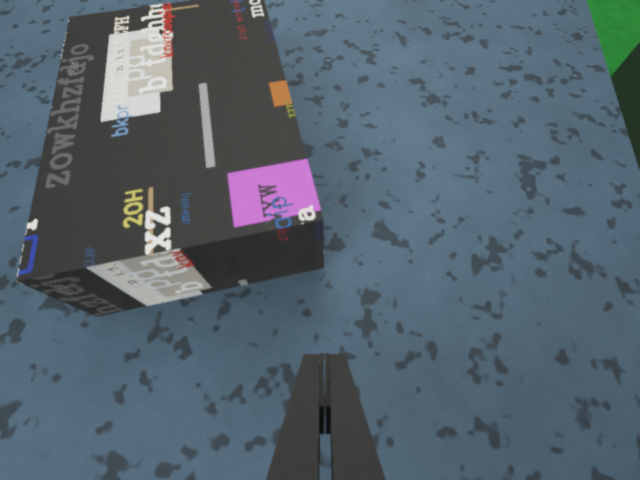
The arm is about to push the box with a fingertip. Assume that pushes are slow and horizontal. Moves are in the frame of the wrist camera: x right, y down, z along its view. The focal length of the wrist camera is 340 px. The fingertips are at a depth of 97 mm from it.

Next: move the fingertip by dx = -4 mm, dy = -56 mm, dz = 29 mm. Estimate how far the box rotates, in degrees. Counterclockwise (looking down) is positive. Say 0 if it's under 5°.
13

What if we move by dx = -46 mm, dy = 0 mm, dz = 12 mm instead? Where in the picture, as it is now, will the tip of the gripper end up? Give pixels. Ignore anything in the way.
(182, 351)

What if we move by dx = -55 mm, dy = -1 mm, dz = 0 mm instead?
(131, 363)

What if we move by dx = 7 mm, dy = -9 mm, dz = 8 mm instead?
(348, 327)

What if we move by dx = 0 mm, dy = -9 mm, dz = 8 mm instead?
(324, 327)

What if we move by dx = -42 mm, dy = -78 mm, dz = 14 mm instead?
(196, 112)

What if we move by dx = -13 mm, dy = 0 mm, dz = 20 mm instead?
(286, 344)
